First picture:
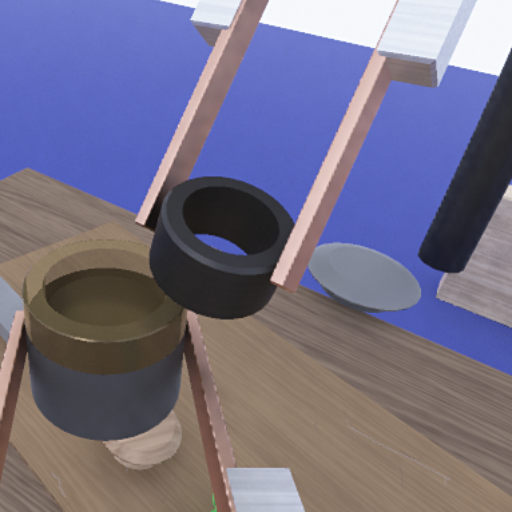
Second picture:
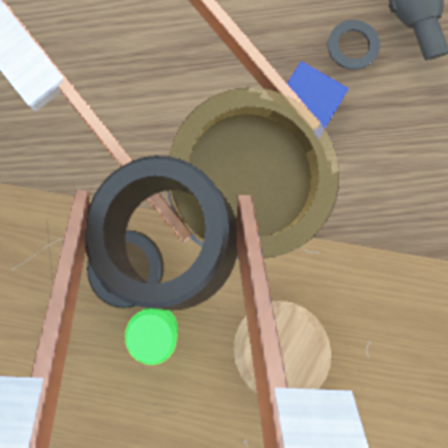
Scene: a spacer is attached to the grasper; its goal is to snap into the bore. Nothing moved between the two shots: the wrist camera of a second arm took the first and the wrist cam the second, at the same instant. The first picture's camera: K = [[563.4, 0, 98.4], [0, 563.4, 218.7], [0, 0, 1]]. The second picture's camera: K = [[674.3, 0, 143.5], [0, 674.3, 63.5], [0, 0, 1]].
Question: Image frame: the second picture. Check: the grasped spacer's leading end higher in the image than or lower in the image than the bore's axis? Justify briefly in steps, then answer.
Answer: Leading end at (171, 238), bore at (253, 169)
Gap along the axis ≈ 6.7 mm
Pushed straight in, it lands at (171, 239)
Its miss has a component of 69.2 px down in the image
Scale that way ≈ 3.42 px/mm
Offset = 69.2 / 3.42 = 20.2 mm
=> Lower
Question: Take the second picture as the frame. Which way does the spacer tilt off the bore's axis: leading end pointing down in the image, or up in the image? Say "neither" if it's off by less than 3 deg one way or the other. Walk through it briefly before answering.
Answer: Leading end at (171, 238)
20 mm back along its center line: (153, 228)
If it were straight, that would be at (172, 235)
The difference has a component of 7.6 px up in the image
At about 4.01 px/mm, that's 7.6 / 4.01 = 1.9 mm
Its back end leans asin(1.9 / 20) = 5° that way, so its leading end points down in the image
=> Down
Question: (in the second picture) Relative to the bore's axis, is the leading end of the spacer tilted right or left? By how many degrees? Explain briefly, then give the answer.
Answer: Leading end at (171, 238)
20 mm back along its center line: (153, 228)
If it were straight, that would be at (172, 235)
The difference has a component of 18.8 px left
At about 3.9 px/mm, that's 18.8 / 3.9 = 4.8 mm
Its back end leans asin(4.8 / 20) = 14° that way, so its leading end points right
=> Right, 14 deg
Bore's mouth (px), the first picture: (105, 283)
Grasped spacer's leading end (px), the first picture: (211, 266)
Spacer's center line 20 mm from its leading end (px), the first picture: (230, 219)
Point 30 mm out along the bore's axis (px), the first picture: (105, 198)
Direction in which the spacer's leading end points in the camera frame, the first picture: [-0.12, 0.71, 0.69]
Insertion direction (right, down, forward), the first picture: [0.01, 0.86, 0.51]
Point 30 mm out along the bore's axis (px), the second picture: (268, 154)
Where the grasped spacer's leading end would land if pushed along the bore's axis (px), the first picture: (209, 284)
